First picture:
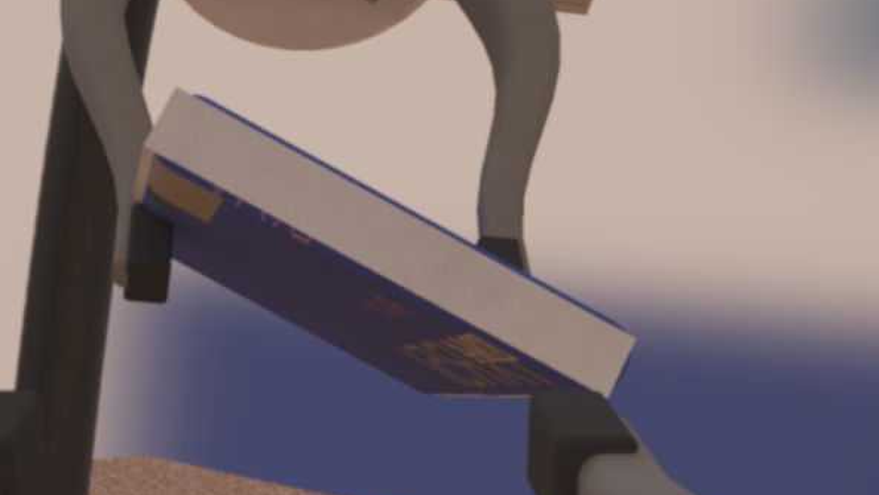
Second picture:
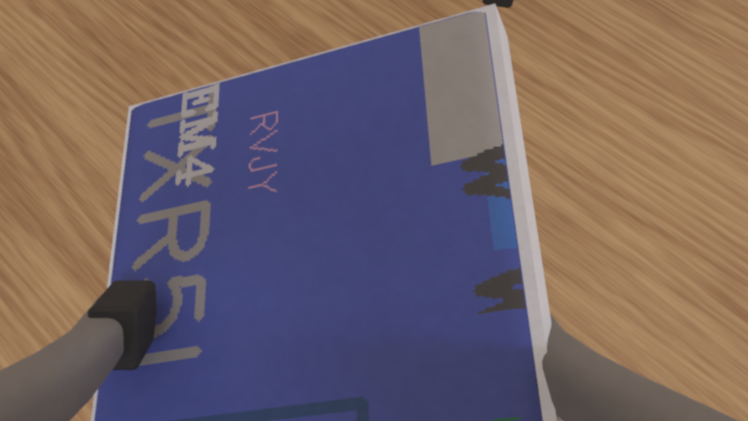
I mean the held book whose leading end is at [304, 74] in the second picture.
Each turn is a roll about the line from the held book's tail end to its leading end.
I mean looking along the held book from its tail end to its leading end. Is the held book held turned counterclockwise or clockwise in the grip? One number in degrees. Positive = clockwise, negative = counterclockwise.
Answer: -23
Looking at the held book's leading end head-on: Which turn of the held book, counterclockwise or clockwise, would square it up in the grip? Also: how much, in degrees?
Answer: Counterclockwise, 23°
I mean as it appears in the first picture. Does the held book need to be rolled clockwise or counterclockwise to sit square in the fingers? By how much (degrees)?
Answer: Counterclockwise, 23°
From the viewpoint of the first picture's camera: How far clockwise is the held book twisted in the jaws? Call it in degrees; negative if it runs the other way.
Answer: 23
